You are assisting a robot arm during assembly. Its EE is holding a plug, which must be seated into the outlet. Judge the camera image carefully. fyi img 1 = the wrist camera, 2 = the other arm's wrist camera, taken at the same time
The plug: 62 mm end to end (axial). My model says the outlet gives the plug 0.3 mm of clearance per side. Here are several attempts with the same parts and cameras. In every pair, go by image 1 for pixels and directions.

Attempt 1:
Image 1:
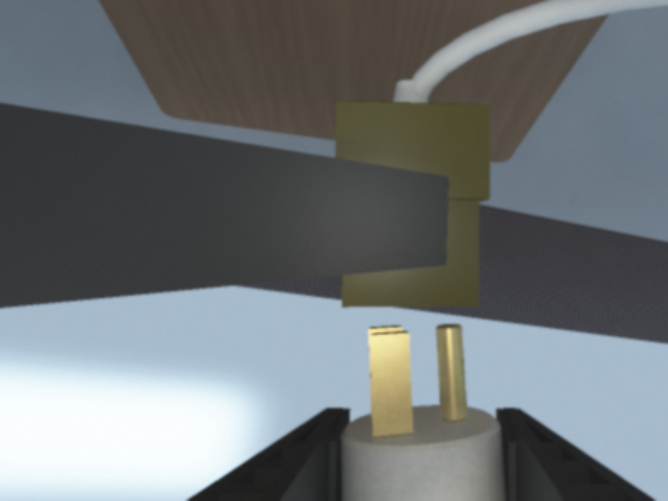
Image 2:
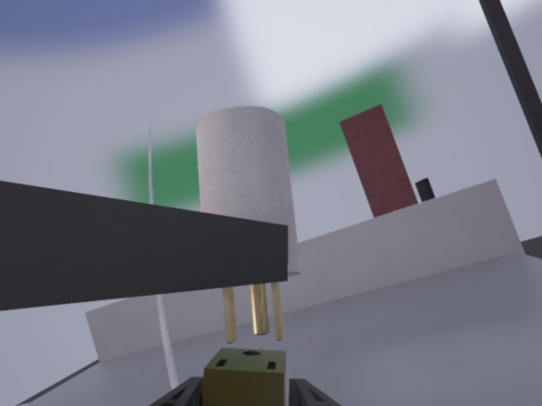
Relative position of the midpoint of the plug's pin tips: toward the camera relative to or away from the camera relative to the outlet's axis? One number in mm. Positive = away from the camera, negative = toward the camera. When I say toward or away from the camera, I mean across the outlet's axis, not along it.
+2
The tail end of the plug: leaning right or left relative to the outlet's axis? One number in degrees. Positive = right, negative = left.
+3
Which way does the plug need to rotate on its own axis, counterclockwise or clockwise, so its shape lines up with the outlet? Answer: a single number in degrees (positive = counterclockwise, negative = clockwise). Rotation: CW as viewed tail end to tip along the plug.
+3
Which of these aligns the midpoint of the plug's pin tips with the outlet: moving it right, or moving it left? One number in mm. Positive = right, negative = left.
-1
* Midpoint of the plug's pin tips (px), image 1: [416, 326]
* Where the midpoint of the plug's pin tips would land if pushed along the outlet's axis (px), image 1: [416, 296]

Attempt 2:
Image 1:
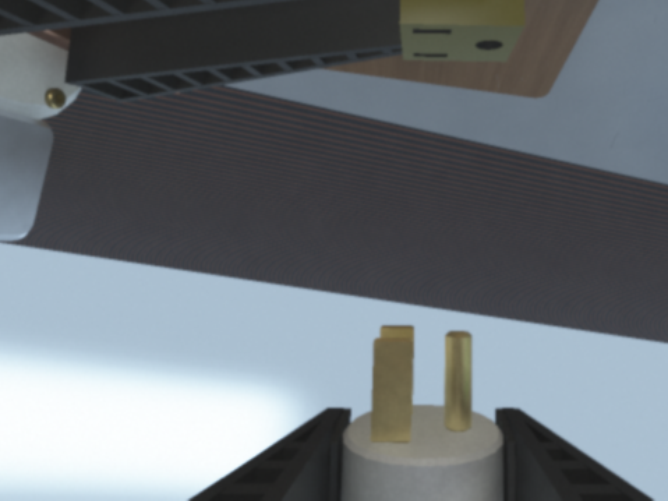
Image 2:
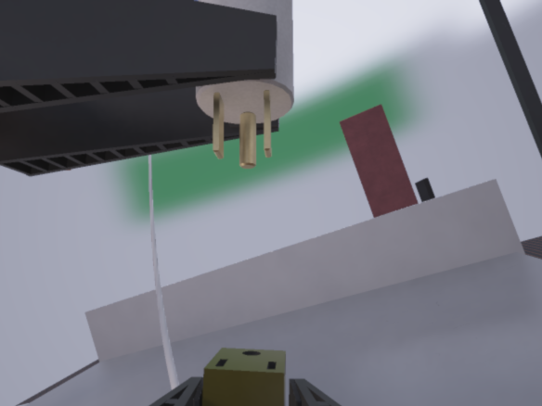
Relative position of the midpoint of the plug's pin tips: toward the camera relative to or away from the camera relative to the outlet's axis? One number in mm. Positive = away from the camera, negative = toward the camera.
-2
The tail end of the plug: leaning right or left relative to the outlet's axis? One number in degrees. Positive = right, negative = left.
0
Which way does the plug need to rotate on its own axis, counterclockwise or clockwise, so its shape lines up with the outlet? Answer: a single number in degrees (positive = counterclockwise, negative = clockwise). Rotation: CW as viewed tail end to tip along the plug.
-1
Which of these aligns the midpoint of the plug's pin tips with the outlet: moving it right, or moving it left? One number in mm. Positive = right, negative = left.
+6
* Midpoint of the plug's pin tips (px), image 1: [424, 331]
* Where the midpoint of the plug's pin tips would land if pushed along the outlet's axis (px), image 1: [428, 41]

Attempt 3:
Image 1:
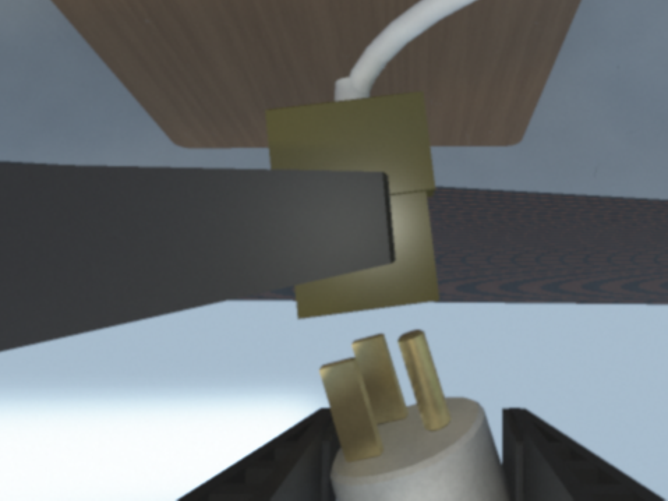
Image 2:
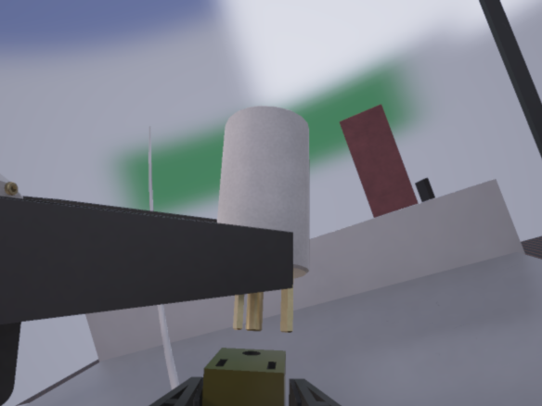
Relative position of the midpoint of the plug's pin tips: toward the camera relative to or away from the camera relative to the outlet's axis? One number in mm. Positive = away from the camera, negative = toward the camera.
+2
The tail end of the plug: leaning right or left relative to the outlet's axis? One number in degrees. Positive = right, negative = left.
+11
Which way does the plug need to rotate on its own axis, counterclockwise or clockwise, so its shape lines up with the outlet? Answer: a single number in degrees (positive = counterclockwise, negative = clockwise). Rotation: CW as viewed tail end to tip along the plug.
-17
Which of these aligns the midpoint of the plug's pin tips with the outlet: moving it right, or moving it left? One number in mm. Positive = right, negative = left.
0
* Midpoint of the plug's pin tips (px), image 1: [379, 341]
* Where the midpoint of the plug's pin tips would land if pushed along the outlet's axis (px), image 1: [374, 298]

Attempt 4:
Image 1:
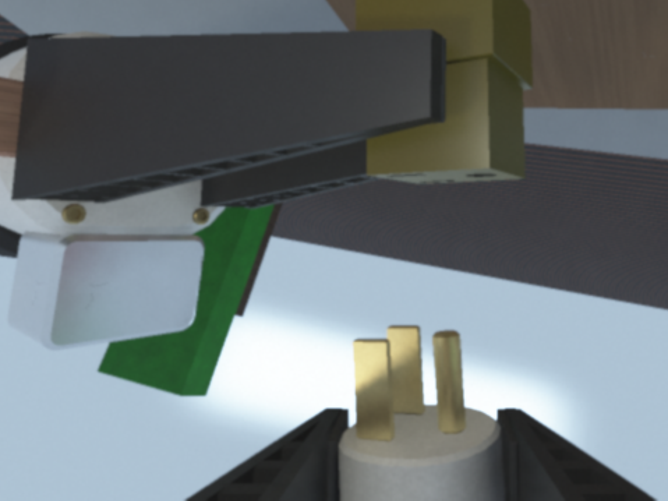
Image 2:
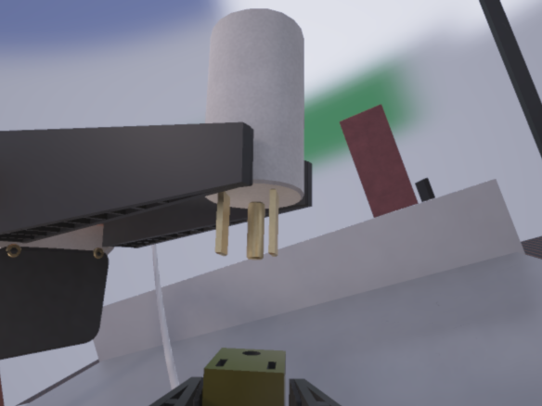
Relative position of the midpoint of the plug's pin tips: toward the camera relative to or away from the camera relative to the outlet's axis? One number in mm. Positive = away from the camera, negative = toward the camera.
+4
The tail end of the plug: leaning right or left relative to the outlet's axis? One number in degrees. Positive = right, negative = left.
+3
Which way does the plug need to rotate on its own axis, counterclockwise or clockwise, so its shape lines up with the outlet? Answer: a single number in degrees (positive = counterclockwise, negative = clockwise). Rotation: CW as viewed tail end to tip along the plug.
+4
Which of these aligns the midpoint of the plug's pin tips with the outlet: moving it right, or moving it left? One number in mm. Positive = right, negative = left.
+6
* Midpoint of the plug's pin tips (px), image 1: [414, 332]
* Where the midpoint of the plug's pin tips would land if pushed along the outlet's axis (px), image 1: [413, 179]

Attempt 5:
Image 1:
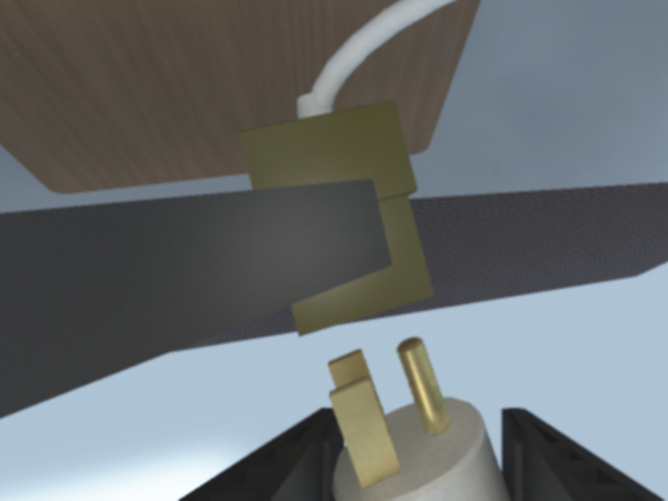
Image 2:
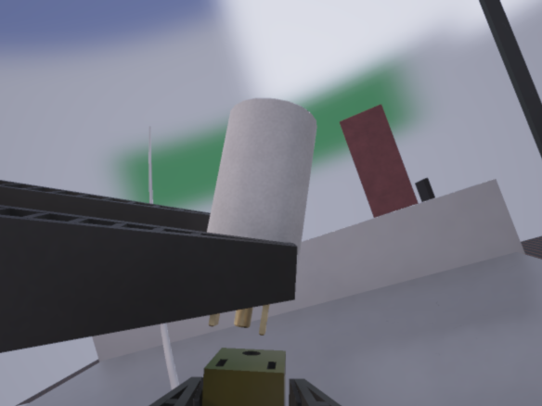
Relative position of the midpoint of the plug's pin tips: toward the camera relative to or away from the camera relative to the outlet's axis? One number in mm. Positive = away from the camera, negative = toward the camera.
-3
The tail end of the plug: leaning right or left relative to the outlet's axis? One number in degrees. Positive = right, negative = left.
+5
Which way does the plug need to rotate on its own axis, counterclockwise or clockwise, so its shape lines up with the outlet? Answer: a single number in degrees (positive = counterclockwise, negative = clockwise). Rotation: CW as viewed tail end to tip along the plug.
-2
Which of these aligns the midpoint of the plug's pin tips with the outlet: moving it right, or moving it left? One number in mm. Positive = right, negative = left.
0
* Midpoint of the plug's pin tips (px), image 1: [375, 356]
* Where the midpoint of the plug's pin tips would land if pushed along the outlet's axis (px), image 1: [364, 310]
